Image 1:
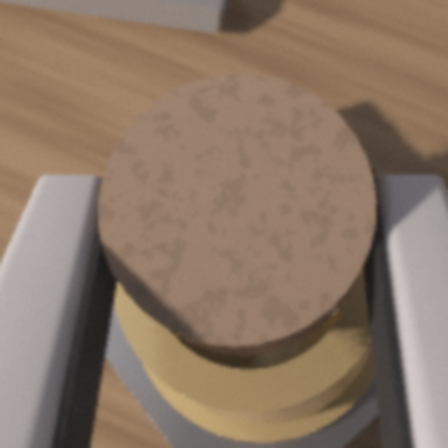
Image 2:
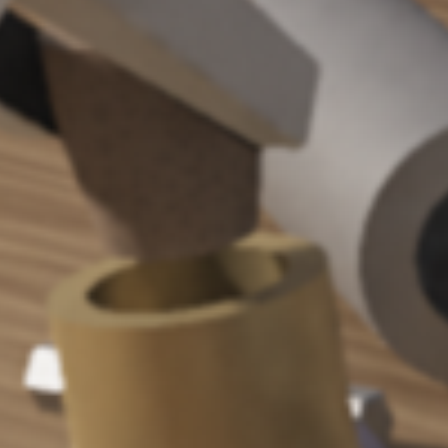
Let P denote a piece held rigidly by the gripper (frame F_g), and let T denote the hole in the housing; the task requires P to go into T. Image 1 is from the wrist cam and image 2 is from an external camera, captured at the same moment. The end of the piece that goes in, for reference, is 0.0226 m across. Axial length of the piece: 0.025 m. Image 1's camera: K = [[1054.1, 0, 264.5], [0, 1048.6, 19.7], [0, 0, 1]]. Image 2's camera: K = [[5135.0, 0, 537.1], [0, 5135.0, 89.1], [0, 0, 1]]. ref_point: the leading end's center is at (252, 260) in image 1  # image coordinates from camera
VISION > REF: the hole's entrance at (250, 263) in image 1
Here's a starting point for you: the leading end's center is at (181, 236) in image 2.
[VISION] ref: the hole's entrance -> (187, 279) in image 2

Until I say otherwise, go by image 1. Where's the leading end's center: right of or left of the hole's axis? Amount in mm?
1 mm right
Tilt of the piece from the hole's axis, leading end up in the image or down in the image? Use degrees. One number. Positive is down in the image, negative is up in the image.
0.3
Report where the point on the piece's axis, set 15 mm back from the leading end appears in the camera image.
(243, 229)
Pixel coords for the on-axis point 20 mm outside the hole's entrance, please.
(236, 222)
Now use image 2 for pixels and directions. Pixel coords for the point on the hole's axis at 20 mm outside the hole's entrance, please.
(158, 107)
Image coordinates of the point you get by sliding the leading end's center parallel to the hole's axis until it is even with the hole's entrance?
(189, 281)
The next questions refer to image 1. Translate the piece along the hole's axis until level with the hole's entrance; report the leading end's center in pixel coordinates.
(254, 270)
